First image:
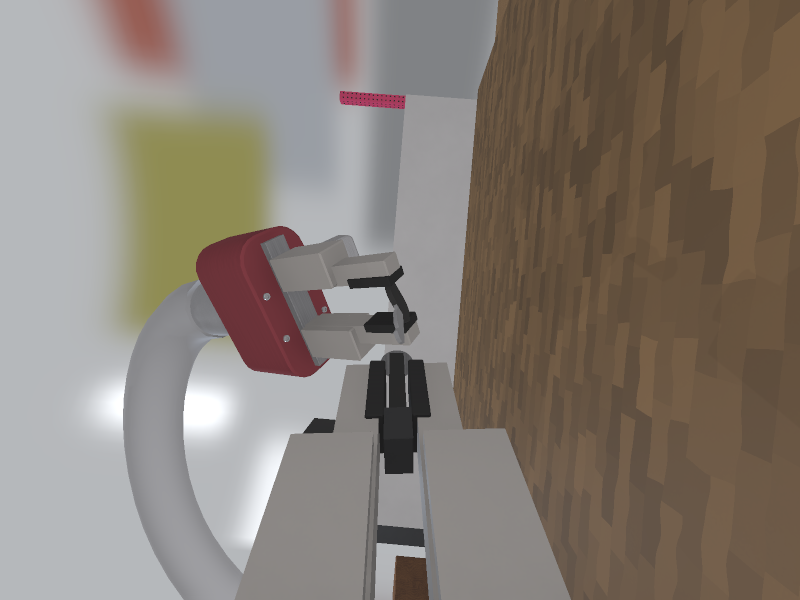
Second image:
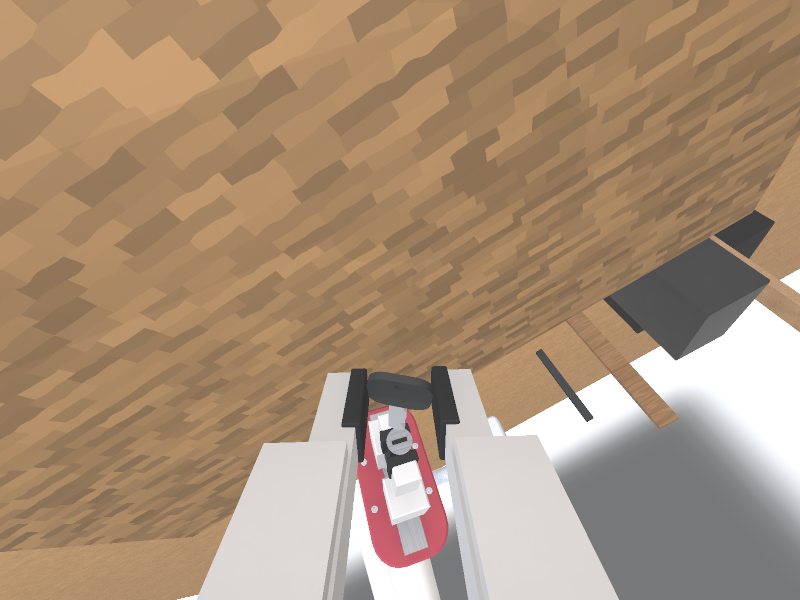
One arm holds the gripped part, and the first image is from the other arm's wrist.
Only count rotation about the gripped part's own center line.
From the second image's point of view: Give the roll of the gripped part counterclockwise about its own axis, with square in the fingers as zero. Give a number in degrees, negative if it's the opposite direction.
-12
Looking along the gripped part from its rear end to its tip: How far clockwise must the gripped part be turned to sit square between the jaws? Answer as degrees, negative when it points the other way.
-12
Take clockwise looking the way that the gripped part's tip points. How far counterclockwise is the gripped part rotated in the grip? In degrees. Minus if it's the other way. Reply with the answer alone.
-12
